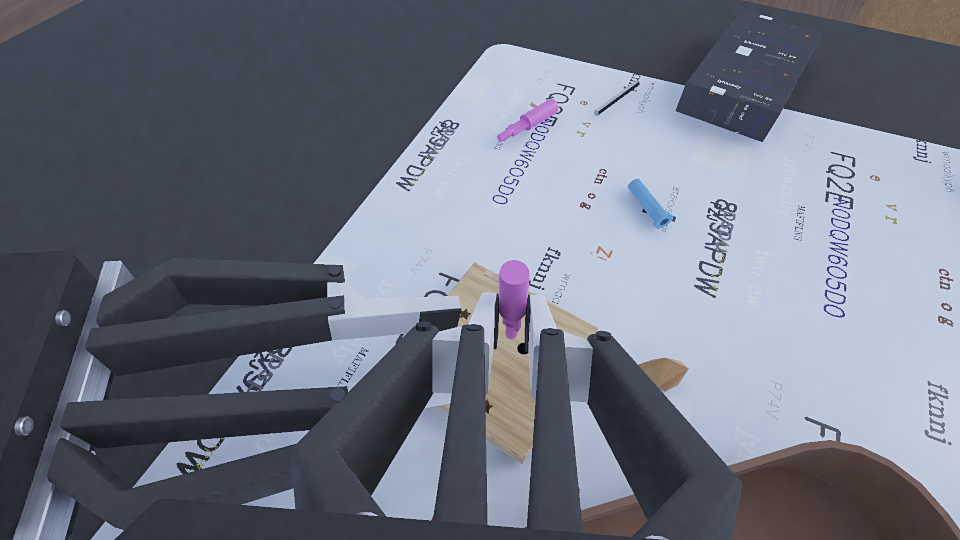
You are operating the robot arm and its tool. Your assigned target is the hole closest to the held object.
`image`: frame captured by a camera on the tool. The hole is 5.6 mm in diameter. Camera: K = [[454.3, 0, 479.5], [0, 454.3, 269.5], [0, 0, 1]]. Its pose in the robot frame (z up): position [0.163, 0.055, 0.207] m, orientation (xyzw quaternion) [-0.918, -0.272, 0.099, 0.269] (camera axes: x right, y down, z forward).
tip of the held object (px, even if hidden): [511, 334]
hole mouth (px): [523, 348]
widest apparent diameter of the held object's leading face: 11 px
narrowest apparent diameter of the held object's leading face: 10 px
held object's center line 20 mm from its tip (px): [512, 312]
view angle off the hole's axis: 24°
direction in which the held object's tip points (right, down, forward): [0.03, 0.55, 0.84]
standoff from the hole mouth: 16.0 mm
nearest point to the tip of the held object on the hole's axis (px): [525, 333]
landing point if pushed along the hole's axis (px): [510, 349]
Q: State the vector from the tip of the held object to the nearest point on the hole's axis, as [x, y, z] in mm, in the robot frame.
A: [5.0, 3.6, 0.0]
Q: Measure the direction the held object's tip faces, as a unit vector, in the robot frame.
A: [0.00, 0.00, -1.00]
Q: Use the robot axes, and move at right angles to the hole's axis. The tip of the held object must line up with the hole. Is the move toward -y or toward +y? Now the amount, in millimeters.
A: 3.6 mm +y
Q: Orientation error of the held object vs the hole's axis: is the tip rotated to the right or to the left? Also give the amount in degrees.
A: 0°
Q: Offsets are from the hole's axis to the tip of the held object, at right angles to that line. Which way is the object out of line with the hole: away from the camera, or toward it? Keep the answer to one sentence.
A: It is out of line toward the camera.
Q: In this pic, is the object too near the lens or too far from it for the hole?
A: Too near
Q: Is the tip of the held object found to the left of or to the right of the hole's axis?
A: left
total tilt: 0°
